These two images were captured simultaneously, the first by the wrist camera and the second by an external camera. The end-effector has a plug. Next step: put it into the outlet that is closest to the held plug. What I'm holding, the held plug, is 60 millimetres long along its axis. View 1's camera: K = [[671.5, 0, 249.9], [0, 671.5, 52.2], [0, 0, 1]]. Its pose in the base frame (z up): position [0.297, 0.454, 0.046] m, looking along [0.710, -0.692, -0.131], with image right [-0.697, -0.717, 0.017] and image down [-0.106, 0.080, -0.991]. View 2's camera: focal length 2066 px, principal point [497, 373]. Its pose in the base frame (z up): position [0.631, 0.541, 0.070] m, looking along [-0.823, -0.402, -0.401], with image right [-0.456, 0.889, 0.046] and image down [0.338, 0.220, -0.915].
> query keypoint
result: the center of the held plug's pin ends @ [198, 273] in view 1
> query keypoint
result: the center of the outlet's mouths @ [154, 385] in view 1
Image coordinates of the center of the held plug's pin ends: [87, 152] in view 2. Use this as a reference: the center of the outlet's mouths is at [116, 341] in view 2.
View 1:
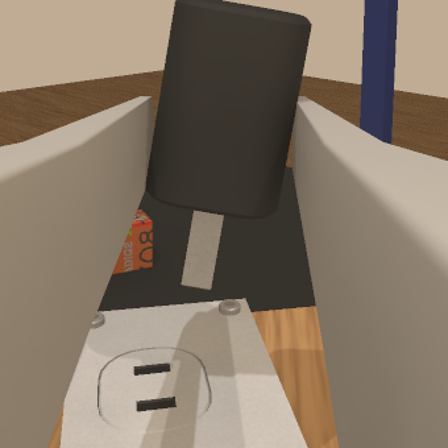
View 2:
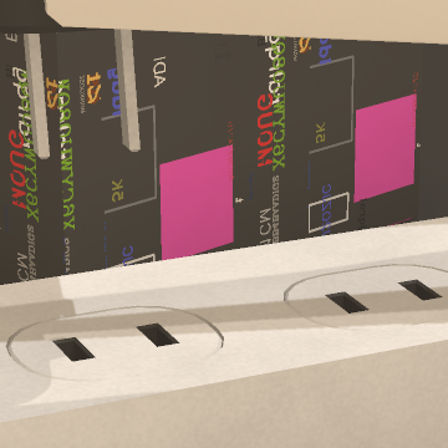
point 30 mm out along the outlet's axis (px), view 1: [153, 257]
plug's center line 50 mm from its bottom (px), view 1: [237, 50]
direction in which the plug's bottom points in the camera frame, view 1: [-0.17, 0.98, 0.11]
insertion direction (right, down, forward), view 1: [-0.02, 0.99, 0.13]
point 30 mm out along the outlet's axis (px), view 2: [109, 141]
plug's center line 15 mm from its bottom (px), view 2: [78, 46]
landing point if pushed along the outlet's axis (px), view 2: [93, 318]
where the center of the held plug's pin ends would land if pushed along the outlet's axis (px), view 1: [197, 381]
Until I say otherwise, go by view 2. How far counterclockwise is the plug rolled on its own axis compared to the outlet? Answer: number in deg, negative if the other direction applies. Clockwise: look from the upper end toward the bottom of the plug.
-12
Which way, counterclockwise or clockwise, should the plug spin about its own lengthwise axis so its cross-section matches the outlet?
counterclockwise
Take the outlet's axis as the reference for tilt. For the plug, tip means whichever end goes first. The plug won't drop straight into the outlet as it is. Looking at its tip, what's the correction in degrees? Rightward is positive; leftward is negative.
-3°
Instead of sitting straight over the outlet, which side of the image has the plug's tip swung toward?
Right
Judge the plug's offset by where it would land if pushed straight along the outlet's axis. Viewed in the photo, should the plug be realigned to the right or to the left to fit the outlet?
Right
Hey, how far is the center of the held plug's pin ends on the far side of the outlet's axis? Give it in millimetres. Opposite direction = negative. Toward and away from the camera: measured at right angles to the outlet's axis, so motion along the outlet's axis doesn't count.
9.2
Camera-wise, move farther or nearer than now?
Nearer
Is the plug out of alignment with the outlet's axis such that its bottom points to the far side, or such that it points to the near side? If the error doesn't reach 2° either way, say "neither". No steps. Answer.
near side
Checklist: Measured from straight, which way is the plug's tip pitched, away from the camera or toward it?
The tip is pitched 9° toward the camera.
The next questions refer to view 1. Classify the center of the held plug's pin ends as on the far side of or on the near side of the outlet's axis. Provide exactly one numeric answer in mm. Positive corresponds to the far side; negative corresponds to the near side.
0.8
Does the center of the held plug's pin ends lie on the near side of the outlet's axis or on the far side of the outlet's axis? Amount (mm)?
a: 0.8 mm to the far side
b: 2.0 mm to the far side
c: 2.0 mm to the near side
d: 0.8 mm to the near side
a
